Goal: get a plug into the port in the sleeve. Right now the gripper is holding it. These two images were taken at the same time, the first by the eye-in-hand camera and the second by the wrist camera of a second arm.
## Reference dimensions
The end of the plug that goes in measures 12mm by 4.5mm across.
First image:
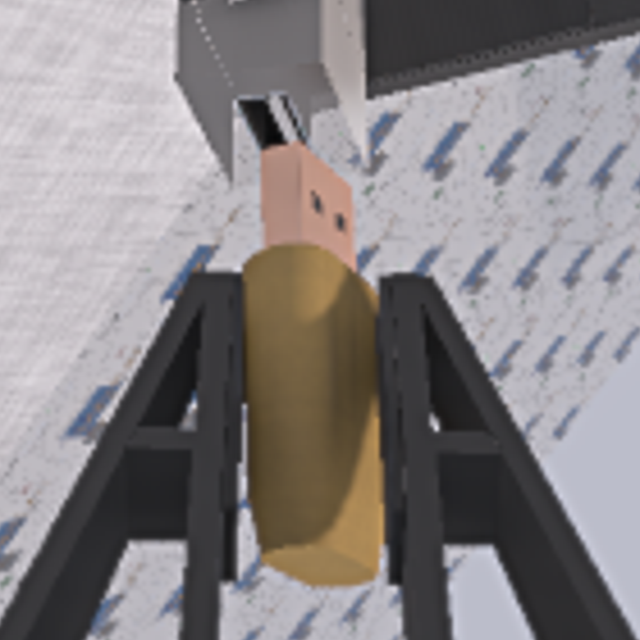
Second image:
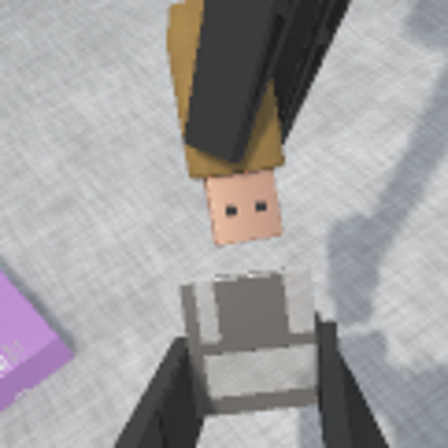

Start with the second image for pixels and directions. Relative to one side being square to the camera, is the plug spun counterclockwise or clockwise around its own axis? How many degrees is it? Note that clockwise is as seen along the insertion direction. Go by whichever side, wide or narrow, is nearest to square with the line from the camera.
counterclockwise, 9 degrees
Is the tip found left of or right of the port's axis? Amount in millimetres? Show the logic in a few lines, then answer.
Tip at (249, 240), port at (247, 274)
Gap along the axis ≈ 6.2 mm
Pushed straight in, it lands at (253, 275)
Its miss has a component of 5.4 px right
Scale that way ≈ 5.55 px/mm
Offset = 5.4 / 5.55 = 1.0 mm
Answer: right, 1.0 mm
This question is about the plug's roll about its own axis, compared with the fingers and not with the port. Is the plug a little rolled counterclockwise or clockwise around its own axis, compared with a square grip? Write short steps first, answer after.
Across its tip, its midline runs from (215, 246) to (281, 235)
Square in the fingers, that would run from (217, 245) to (281, 236)
So it's rolled about 29° counterclockwise
Answer: counterclockwise
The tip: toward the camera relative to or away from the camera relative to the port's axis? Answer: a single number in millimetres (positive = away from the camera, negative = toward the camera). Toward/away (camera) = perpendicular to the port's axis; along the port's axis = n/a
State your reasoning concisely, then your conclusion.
The second image: tip at (249, 240), port at (247, 274)
The first image: tip at (307, 168), port at (275, 127)
Let g be the gap along the axis, d the offset away from the second image's camera, and s the offset to the right in the second image
s ≈ 1.0 mm
In the second image it looks 5.9 mm out along the axis: 1.0 g + 0.07 d = 5.9
In the first image it looks 3.3 mm across the axis (right is positive): -0.94 d - 0.33 s = 3.3
Solving: g = 6.2 mm, d = -3.9 mm
Answer: -3.9
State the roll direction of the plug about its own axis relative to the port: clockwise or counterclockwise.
counterclockwise
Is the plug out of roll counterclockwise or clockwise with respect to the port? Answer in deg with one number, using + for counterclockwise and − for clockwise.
15
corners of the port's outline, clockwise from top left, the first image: (236, 99), (284, 93), (312, 154), (265, 160)
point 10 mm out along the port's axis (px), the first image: (274, 211)
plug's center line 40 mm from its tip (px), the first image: (319, 557)
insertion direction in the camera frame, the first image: [-0.01, -0.83, 0.56]
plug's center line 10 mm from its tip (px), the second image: (239, 184)
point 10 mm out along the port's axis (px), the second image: (241, 219)
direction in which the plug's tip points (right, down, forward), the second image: [0.15, 0.98, 0.14]
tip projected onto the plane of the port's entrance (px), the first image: (306, 116)
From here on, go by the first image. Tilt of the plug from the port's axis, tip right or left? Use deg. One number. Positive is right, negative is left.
-1
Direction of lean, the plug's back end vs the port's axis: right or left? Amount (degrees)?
right, 1 degree
